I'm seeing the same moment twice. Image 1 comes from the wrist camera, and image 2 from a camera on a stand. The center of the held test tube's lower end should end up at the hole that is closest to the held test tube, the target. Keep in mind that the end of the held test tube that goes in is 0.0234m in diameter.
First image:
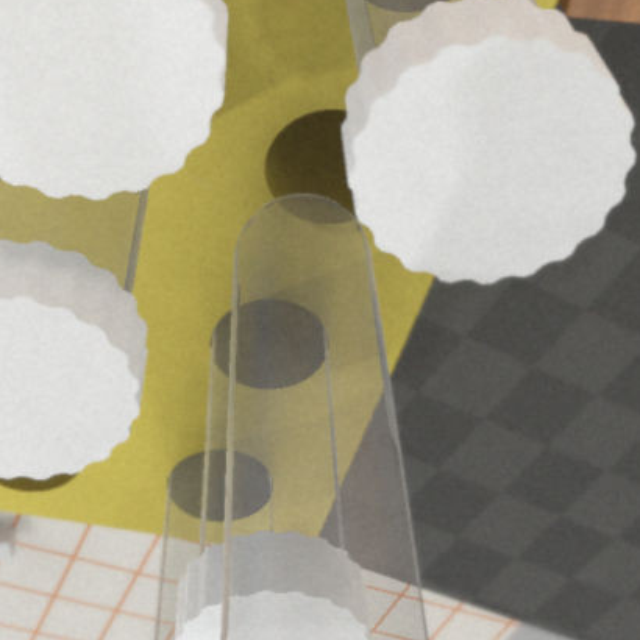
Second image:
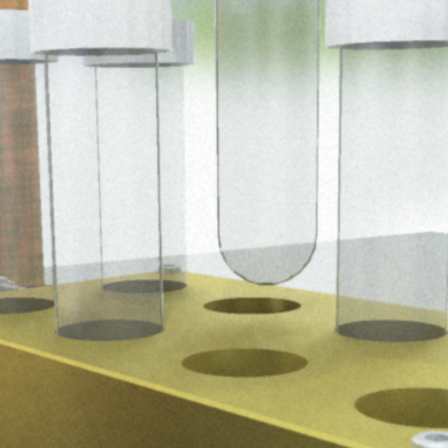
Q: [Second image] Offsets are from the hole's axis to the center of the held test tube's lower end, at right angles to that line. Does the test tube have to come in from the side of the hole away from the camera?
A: No

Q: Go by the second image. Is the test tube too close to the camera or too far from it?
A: Too close

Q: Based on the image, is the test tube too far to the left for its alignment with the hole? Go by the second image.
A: No

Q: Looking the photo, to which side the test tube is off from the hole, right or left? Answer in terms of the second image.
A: Right

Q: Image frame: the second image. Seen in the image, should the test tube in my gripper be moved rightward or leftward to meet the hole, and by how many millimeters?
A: Leftward, 4 mm
